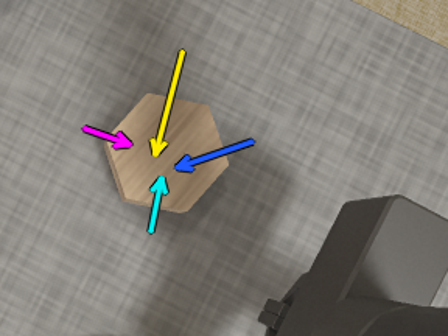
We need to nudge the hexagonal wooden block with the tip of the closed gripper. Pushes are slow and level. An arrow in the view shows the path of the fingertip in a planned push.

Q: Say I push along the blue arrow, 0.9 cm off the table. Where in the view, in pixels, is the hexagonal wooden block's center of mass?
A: (163, 154)

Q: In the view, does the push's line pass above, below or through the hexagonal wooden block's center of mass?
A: Below it

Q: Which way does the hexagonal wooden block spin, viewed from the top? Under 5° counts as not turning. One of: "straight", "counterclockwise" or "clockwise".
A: clockwise
